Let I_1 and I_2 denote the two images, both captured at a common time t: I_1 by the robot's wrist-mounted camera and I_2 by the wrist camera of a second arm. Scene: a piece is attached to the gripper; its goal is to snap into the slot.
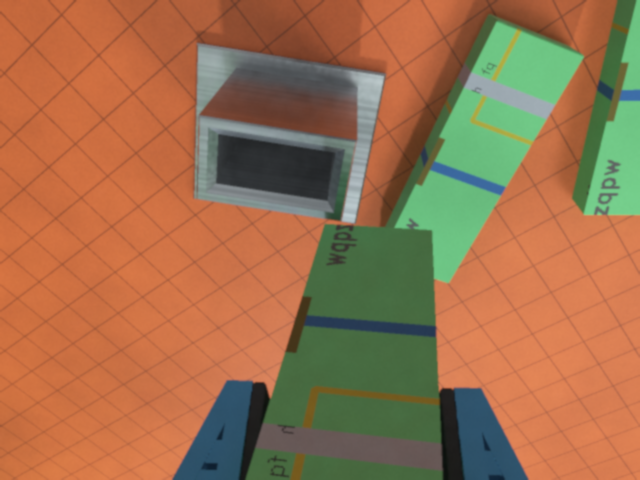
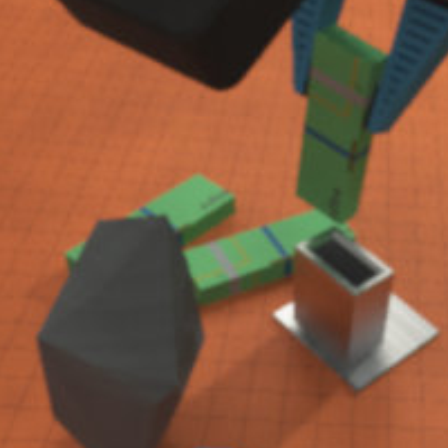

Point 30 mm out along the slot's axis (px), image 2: (349, 203)
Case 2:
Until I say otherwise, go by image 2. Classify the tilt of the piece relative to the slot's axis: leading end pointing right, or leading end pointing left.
Left
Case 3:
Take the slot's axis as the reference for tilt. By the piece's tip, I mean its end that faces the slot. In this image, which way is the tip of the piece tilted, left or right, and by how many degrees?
Left, 4 degrees
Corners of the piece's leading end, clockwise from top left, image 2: (294, 195), (311, 184), (357, 214), (341, 226)
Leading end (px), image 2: (326, 204)
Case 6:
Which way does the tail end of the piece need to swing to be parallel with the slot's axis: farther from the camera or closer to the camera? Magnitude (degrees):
4 deg farther
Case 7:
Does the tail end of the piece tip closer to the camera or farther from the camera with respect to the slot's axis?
Closer
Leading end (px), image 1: (376, 245)
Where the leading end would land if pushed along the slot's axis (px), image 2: (325, 210)
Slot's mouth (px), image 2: (344, 258)
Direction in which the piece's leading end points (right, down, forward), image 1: [0.16, -0.51, 0.85]
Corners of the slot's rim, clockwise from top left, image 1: (216, 136), (335, 155), (327, 204), (214, 187)
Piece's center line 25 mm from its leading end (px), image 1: (369, 306)
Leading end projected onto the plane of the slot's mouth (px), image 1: (376, 239)
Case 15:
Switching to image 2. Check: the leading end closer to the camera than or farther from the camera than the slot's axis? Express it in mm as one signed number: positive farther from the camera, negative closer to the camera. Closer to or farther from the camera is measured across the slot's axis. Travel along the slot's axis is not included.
30
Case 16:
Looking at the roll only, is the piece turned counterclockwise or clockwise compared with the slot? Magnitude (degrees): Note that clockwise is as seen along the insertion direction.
9 deg counterclockwise
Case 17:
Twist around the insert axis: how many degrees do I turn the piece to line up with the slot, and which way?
9°, clockwise
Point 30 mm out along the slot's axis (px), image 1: (252, 234)
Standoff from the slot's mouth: 3 mm
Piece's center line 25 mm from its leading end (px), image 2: (333, 161)
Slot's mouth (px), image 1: (273, 171)
